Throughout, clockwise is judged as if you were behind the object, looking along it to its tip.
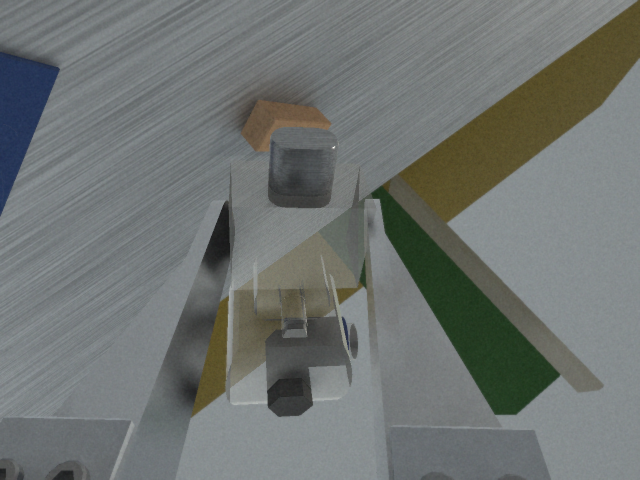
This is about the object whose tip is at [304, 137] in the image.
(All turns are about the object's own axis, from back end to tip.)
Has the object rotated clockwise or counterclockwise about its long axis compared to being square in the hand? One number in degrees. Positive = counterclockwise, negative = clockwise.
-9
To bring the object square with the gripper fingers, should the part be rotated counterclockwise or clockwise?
Counterclockwise
